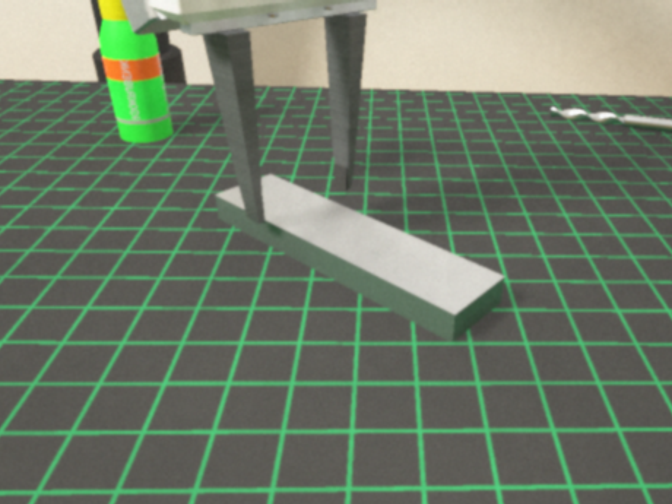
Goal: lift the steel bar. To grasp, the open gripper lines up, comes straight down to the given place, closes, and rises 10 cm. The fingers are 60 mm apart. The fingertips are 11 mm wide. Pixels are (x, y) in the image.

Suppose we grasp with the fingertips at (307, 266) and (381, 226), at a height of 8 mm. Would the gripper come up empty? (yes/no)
no
